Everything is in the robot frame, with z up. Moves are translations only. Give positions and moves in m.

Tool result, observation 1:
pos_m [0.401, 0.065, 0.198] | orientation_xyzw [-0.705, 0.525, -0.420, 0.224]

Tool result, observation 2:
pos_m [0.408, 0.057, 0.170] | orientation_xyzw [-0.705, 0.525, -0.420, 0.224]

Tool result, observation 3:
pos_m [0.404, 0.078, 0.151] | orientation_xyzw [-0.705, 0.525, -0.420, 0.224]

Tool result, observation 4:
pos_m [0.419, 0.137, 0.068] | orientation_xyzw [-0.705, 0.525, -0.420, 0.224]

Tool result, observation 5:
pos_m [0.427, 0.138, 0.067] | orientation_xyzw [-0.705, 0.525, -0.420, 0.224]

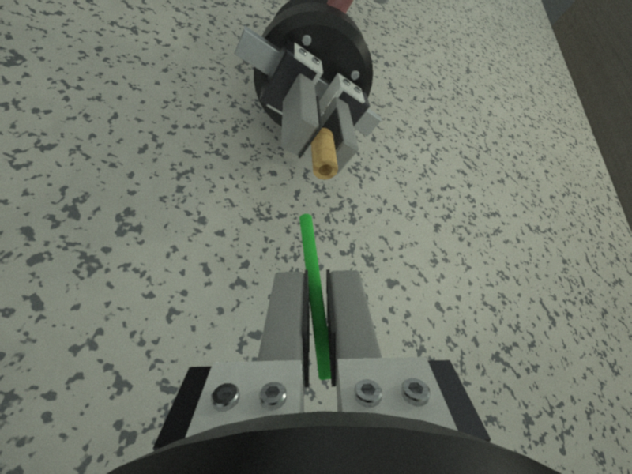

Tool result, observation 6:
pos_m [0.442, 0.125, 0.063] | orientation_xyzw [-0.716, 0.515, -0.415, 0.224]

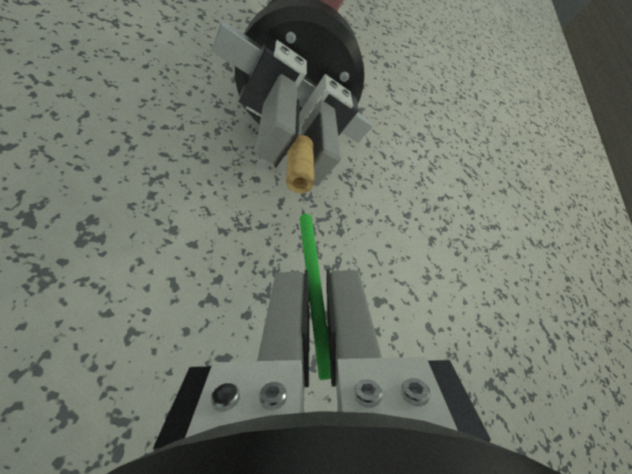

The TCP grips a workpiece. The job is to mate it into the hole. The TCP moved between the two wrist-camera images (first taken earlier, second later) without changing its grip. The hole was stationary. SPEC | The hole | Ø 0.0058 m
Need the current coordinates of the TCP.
[0.442, 0.125, 0.063]
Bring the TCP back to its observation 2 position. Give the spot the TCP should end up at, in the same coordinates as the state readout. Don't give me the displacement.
[0.408, 0.057, 0.170]
